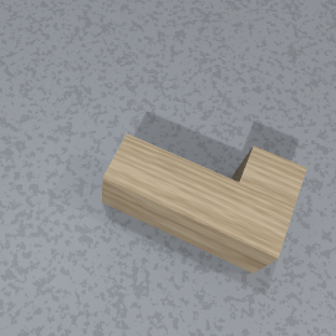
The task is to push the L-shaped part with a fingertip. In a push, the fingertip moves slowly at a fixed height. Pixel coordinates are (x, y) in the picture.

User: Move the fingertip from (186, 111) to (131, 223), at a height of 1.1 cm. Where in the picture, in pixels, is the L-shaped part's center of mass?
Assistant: (205, 200)

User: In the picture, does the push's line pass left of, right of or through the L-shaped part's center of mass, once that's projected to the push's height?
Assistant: Left of it

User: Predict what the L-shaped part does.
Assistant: It slides, and turns counterclockwise by about 45° (seen from above).
